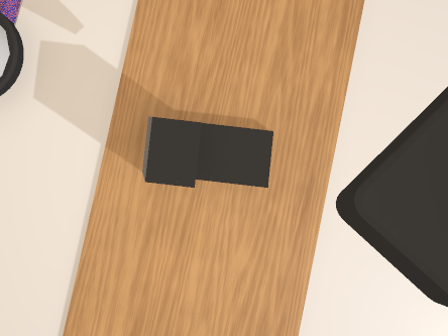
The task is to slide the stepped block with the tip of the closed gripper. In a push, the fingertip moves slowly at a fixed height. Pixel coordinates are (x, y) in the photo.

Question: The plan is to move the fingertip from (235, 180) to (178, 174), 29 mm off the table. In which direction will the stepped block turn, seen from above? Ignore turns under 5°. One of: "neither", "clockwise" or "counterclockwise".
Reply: clockwise
